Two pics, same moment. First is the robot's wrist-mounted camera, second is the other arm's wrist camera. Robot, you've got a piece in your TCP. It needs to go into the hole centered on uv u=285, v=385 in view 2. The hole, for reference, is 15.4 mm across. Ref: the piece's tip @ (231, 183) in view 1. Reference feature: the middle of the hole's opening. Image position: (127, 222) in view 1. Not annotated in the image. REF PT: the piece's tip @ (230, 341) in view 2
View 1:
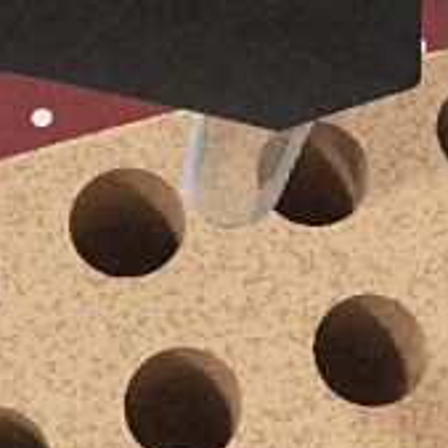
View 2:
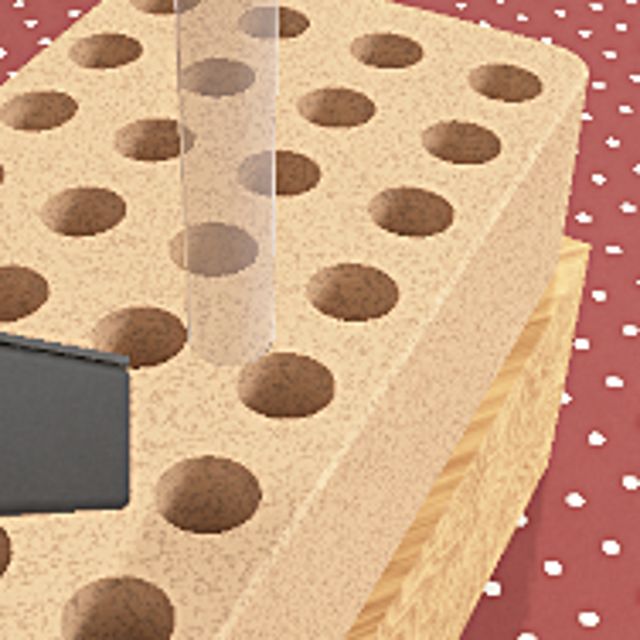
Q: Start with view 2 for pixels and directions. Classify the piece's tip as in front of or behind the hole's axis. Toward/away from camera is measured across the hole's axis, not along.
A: In front
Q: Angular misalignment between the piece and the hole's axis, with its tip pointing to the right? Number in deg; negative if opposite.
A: 0
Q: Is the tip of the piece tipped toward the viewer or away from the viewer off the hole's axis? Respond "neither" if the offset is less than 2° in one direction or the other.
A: neither
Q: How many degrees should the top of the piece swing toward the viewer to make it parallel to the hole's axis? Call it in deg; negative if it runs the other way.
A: 0
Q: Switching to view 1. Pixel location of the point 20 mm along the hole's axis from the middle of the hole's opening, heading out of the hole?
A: (131, 173)
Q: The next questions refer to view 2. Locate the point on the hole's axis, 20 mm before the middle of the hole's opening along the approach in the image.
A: (287, 281)
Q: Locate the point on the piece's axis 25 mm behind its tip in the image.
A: (228, 195)
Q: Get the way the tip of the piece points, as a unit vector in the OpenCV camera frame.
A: [0.04, 0.60, 0.80]
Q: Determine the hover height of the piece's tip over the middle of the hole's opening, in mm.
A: 16
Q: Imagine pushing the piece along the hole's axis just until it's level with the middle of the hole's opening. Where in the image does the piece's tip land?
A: (231, 425)
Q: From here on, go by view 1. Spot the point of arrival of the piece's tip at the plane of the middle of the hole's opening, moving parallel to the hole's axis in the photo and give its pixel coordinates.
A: (219, 221)
